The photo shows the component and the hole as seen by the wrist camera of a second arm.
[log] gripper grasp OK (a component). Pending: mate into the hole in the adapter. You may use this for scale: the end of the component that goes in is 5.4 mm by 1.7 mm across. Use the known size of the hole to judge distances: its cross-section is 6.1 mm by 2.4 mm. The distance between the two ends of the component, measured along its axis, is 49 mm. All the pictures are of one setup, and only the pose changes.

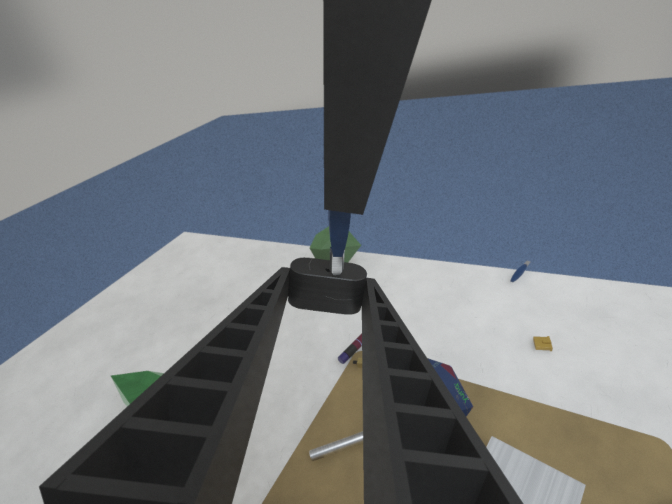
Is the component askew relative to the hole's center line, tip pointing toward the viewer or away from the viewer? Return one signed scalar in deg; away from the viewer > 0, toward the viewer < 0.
9

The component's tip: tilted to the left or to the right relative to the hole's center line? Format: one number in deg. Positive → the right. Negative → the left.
4

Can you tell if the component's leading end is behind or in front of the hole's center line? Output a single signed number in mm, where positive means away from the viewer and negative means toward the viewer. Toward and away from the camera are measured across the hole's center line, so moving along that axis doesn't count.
-2.9
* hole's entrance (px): [332, 270]
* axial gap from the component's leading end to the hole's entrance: 0.4 mm

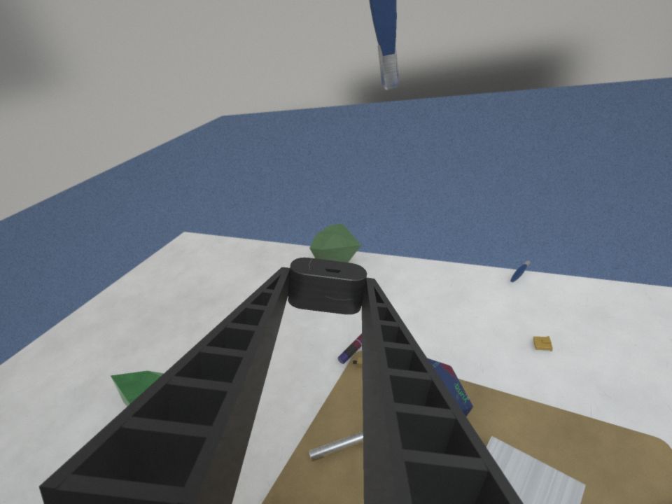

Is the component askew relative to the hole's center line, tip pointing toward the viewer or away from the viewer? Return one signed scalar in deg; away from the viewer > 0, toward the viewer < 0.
2

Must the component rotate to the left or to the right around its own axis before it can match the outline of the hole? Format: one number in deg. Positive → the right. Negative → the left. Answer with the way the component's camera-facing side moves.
-6

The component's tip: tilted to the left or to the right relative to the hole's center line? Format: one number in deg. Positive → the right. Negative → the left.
16
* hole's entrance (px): [332, 270]
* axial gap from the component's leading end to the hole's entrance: 66.4 mm
